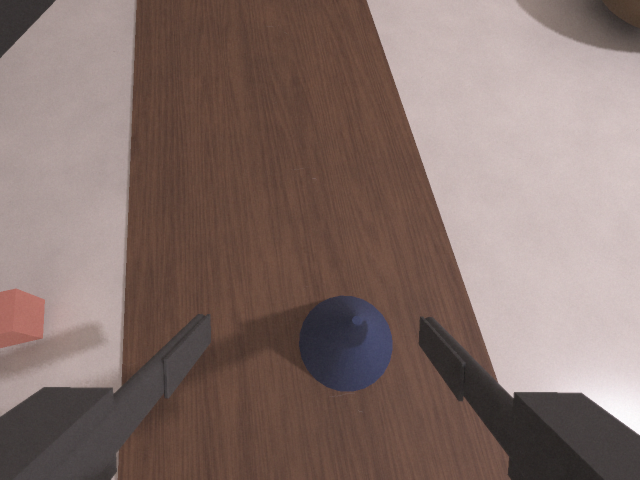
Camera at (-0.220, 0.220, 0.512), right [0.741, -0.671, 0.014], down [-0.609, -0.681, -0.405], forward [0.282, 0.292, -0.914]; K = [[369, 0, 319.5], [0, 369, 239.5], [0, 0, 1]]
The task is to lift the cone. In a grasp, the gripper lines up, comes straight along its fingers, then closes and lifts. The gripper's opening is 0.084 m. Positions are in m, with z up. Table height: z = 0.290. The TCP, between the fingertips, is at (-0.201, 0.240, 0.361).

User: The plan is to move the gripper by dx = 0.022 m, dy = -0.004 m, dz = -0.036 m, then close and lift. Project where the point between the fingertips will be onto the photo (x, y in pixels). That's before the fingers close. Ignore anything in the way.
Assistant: (352, 318)

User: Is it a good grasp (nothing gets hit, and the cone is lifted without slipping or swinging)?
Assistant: Yes
